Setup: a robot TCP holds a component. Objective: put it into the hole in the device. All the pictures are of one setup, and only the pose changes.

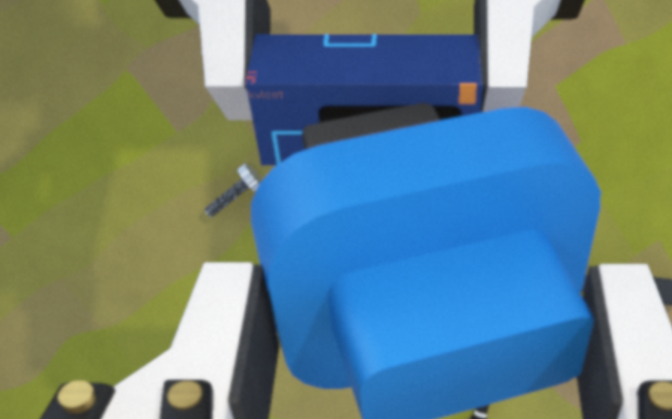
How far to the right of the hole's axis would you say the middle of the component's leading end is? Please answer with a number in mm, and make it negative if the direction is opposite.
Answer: -4.8
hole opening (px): (390, 119)
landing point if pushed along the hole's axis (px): (367, 110)
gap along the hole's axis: 4.2 mm

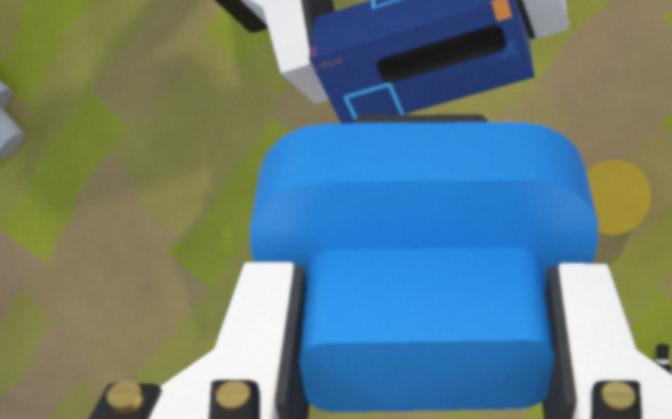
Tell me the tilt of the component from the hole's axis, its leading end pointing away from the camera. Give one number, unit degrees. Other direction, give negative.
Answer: 0
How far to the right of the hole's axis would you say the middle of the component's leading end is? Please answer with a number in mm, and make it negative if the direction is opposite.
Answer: -4.4
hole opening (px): (440, 54)
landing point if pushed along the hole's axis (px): (421, 58)
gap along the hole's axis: 25.2 mm
